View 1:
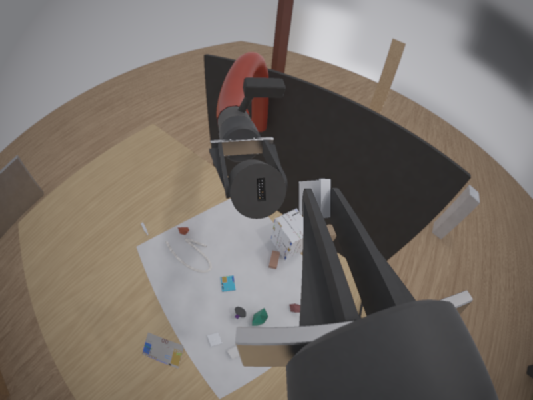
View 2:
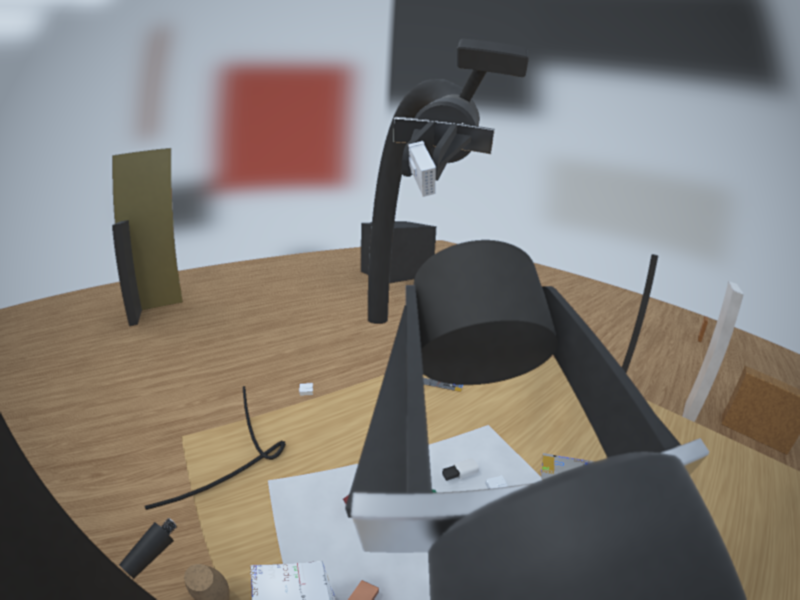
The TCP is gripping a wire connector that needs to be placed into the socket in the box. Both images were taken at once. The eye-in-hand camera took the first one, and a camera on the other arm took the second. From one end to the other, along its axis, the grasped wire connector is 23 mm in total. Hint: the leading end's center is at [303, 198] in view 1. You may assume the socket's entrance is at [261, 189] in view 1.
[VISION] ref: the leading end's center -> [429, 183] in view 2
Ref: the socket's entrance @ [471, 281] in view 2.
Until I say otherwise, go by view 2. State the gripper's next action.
Tilt the wire connector's rear end 12.7° right and 16.6° to the far side, pivoting on its leading end. Twist it 7.6° counterclockwise, as seen from its rear end. Move the wire connector 14 mm right and 12 mm to the far side. Then guide it straight in.
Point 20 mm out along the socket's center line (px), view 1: [266, 194]
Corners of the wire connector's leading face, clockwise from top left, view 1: [299, 181], [307, 182], [307, 213], [299, 214]
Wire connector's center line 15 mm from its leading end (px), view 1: [317, 198]
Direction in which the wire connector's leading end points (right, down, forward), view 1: [-0.50, -0.02, 0.87]
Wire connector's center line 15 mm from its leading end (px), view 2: [421, 166]
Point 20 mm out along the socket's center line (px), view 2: [465, 251]
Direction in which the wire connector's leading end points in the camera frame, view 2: [0.28, 0.89, -0.37]
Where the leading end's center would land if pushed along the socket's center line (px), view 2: [438, 269]
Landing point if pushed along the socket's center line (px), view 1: [276, 180]
